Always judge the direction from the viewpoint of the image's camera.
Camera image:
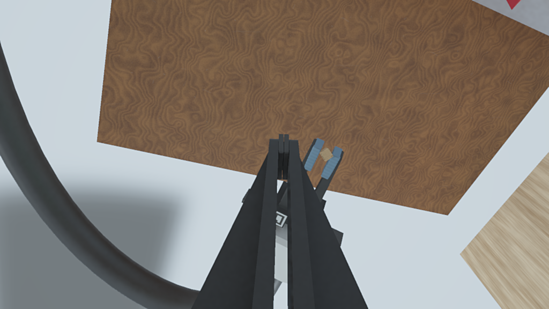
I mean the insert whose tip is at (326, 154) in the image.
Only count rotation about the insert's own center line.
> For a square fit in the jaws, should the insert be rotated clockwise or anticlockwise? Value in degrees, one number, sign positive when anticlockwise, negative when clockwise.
31
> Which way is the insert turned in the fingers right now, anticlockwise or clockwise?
Clockwise
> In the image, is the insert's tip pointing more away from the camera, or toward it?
Toward
